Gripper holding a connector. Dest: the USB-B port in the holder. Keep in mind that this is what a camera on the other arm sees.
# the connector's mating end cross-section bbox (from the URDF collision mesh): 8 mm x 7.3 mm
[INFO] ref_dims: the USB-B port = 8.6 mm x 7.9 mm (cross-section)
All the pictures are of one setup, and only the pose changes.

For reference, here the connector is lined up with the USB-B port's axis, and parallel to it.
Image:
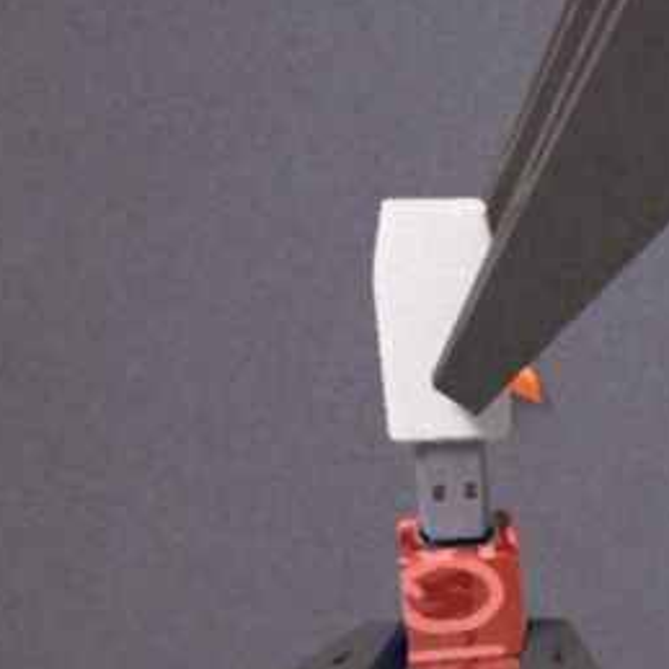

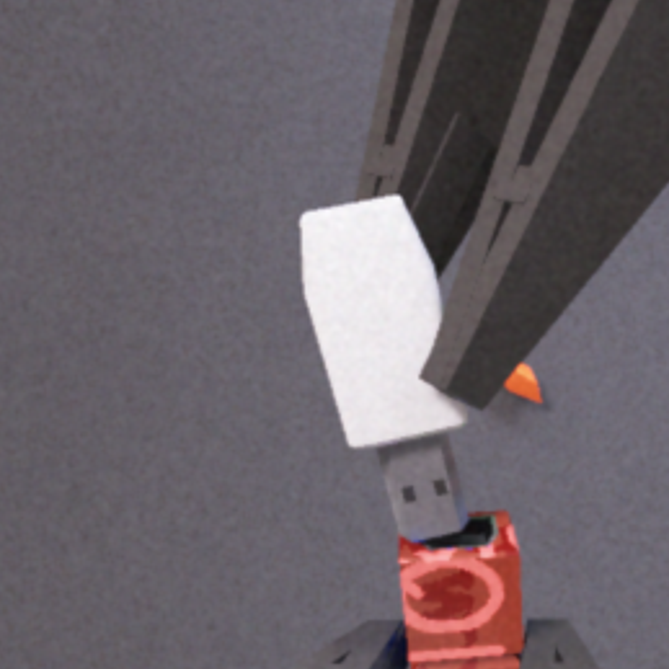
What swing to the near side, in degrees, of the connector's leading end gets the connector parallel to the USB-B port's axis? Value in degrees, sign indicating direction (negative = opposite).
-2
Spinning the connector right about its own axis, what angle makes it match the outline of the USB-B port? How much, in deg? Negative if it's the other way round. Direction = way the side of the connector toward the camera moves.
-2
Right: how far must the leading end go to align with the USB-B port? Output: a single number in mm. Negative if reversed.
+2.5
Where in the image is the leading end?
(434, 526)
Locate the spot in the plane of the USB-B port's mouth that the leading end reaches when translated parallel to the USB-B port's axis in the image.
(435, 533)

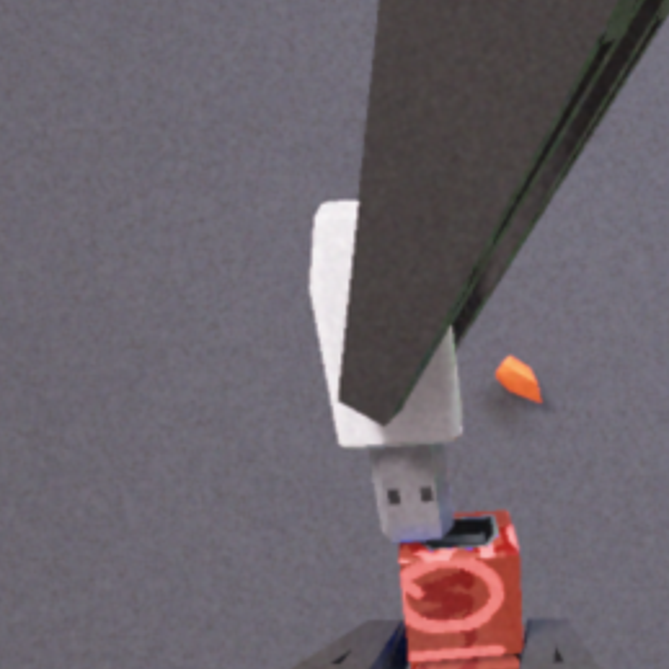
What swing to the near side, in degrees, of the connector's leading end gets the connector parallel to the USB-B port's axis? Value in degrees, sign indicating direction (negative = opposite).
+3
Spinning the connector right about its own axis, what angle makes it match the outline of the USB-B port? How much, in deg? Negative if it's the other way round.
+3
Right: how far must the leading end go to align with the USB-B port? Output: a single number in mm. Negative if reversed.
+4.3
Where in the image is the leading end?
(418, 527)
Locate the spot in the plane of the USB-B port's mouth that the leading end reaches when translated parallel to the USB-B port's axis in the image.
(418, 534)

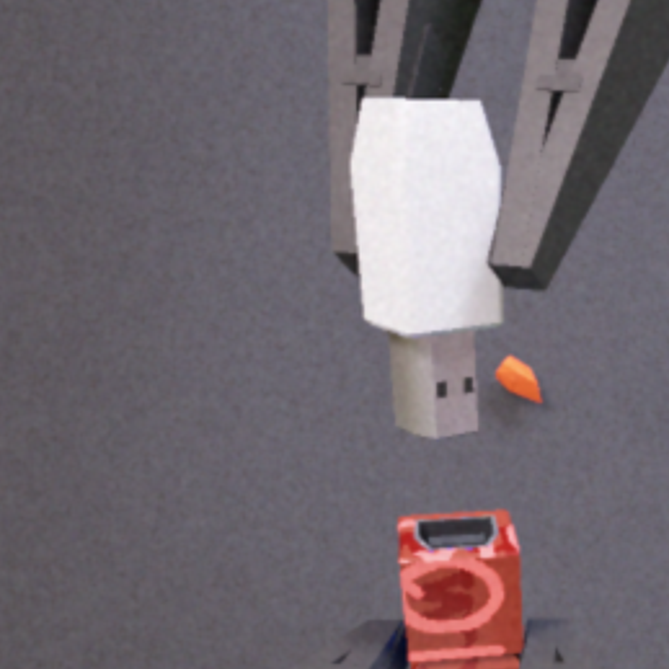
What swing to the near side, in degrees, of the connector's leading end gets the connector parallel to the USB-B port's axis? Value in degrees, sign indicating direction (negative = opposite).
-2
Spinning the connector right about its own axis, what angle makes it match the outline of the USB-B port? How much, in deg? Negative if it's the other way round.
-29
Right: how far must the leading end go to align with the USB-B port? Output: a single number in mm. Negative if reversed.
+0.9
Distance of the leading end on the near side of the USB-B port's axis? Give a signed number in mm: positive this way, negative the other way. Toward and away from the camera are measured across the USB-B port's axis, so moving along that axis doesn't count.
-9.2
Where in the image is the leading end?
(441, 429)
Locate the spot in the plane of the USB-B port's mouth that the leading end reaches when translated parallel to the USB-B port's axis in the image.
(446, 503)

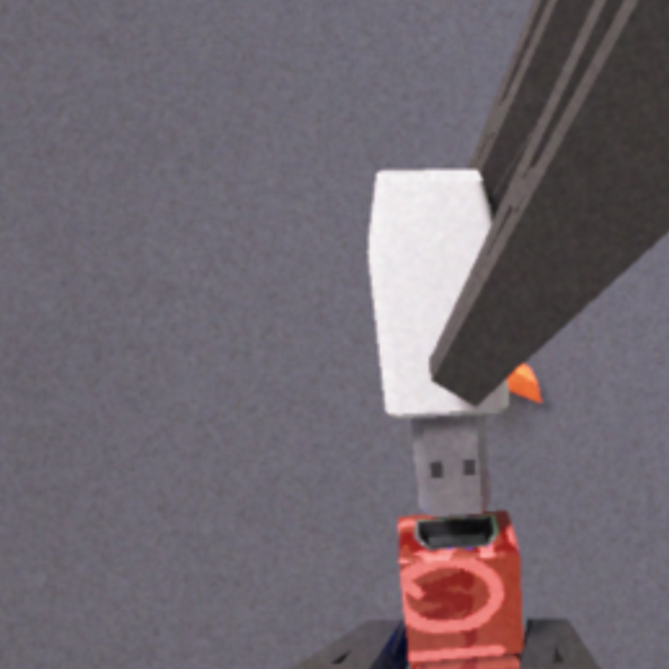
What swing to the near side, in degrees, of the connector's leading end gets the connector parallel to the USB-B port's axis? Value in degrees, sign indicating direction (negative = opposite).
0
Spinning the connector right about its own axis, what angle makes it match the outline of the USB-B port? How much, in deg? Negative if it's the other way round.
0
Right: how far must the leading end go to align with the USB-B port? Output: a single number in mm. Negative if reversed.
0.0
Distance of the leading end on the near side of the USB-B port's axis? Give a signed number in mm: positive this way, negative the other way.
-0.2
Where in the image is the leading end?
(455, 504)
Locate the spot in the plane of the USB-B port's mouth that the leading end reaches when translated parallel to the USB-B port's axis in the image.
(457, 532)

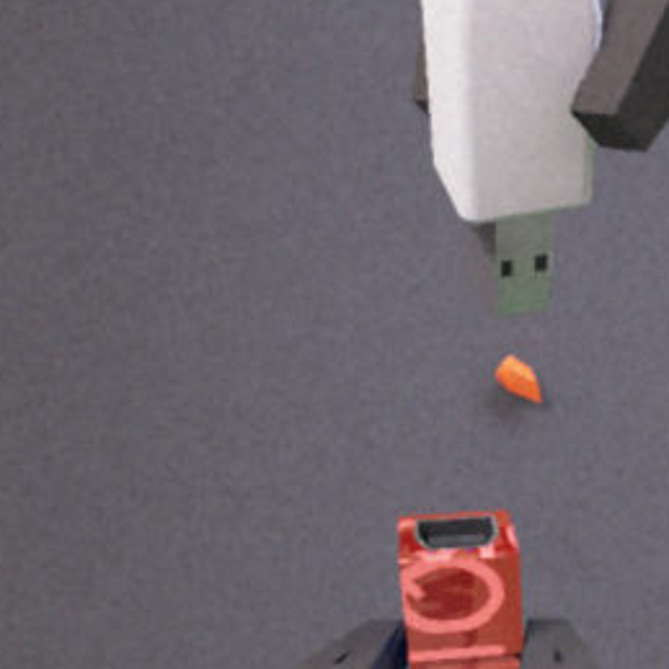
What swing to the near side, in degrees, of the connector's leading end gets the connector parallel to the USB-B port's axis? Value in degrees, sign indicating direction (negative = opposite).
+25
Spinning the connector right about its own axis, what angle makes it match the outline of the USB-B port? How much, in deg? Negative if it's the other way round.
-11
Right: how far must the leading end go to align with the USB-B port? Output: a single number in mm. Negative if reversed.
-7.5
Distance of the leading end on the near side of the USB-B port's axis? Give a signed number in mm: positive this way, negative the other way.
-0.9
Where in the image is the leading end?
(513, 292)
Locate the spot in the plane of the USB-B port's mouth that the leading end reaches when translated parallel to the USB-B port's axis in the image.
(521, 527)

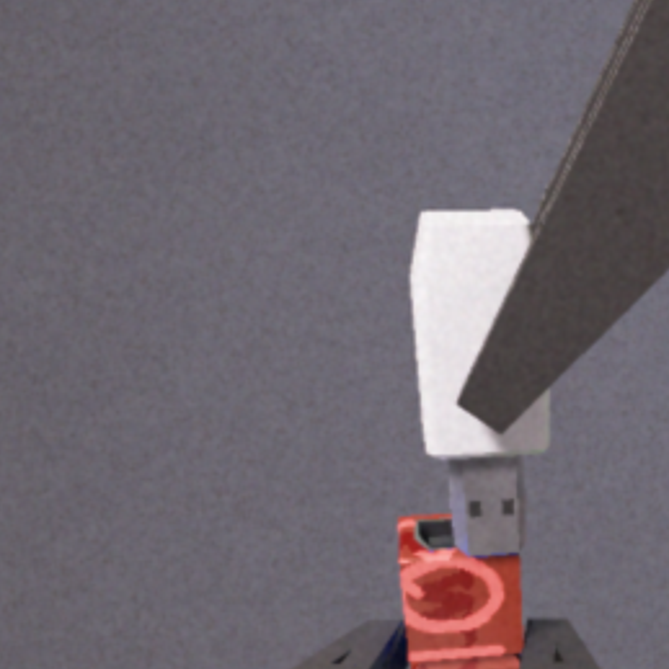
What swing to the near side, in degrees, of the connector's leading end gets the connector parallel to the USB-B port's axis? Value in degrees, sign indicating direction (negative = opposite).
0
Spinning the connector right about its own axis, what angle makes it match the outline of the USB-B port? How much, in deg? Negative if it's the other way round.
-1
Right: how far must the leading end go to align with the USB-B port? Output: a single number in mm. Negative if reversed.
-3.8
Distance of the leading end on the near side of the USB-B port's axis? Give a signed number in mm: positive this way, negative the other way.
+3.5
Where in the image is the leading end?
(490, 542)
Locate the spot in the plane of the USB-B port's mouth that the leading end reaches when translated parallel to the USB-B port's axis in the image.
(490, 544)

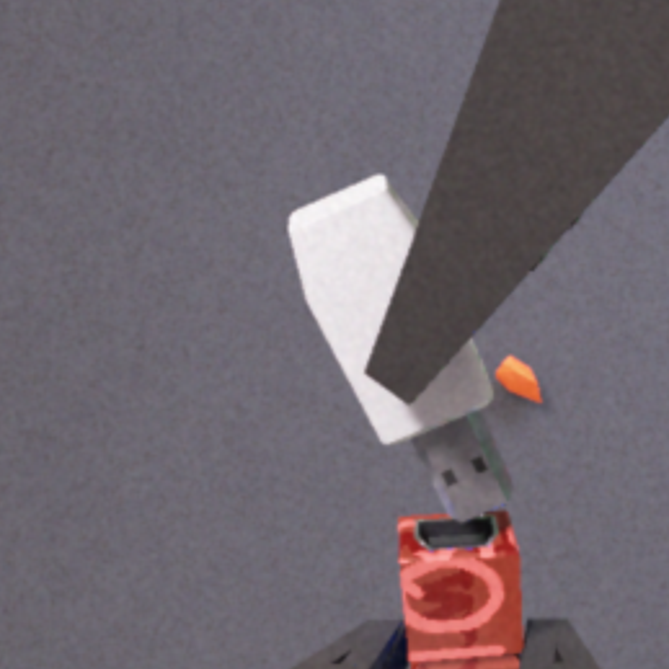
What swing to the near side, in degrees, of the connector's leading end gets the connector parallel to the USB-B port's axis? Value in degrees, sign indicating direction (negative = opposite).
+5
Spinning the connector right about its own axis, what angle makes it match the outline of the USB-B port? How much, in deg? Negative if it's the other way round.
-1
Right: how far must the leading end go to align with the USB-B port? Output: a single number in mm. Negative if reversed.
-3.1
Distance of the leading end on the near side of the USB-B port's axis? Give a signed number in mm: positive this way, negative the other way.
-0.1
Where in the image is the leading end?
(481, 500)
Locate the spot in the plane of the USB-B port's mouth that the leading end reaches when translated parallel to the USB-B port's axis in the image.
(483, 531)
